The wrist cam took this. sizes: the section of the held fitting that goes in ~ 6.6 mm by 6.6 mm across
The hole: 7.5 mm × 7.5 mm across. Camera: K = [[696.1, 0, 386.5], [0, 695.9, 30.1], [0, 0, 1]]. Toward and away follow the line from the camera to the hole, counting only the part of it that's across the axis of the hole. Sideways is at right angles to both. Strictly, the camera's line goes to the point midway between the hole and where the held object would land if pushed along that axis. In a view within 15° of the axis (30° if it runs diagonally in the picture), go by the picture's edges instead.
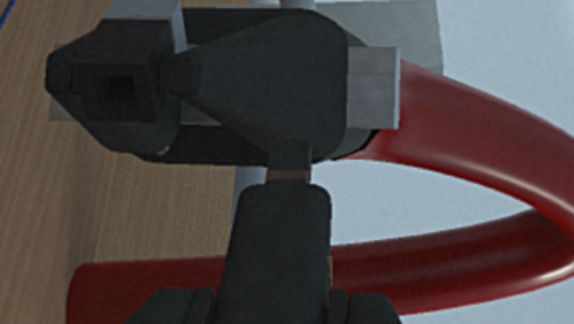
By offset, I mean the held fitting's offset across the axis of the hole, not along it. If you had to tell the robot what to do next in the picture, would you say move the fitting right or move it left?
I'd say move it left.
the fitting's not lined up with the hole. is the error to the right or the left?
to the right
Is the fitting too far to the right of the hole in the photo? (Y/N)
Y
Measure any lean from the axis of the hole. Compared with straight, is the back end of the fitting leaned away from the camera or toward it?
Toward the camera
